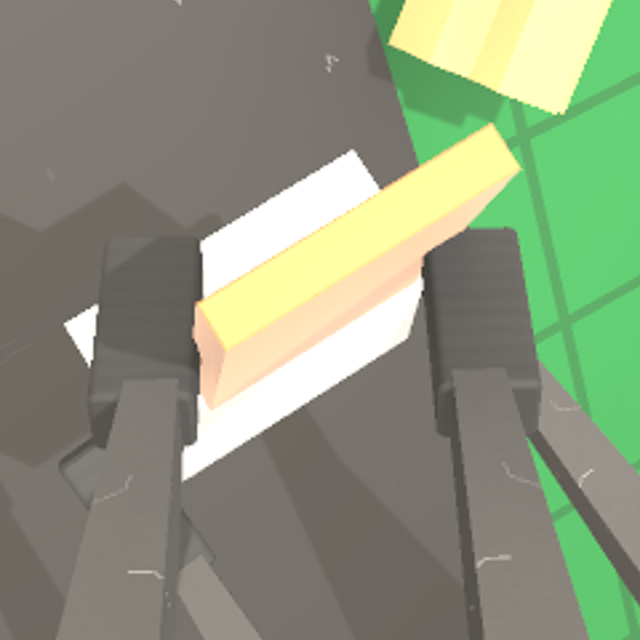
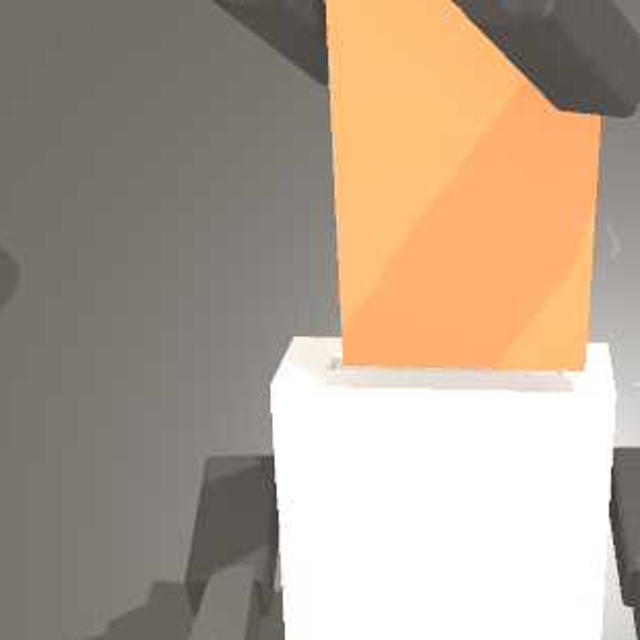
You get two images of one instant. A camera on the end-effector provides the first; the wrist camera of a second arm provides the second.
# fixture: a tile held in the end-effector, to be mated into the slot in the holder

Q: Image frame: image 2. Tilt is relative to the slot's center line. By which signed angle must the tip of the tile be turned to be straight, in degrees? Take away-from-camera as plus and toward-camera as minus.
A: -7°
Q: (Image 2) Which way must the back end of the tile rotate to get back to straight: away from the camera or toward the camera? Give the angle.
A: Away from the camera, 7°
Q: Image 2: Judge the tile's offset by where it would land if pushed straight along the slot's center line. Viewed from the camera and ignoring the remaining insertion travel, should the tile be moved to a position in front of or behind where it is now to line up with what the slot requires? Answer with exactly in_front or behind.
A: behind
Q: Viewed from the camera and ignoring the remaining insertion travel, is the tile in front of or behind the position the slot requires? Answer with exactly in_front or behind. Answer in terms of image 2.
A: in_front
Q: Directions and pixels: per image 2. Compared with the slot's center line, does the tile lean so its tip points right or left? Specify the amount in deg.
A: 0 degrees
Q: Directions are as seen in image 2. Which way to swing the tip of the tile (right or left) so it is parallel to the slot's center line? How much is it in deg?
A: 0 degrees
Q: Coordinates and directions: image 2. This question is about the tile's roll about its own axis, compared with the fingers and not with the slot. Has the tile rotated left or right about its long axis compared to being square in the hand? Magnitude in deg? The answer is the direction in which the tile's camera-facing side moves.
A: 31 degrees right
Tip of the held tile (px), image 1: (303, 330)
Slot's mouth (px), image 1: (249, 293)
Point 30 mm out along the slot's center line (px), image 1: (242, 227)
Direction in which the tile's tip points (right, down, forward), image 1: [-0.14, 0.21, 0.97]
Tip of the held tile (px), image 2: (464, 360)
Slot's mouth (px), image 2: (446, 363)
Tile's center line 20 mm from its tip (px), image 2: (466, 199)
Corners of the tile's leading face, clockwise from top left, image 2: (347, 348), (583, 354), (585, 372), (343, 365)
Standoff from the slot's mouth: 3.6 mm
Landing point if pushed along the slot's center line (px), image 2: (464, 388)
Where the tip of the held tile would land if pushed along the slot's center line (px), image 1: (303, 337)
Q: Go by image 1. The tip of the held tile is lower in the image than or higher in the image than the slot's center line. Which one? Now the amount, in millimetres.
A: 5.3 mm lower
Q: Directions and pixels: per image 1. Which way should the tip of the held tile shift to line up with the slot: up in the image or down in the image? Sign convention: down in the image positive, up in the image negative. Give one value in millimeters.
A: -5.3
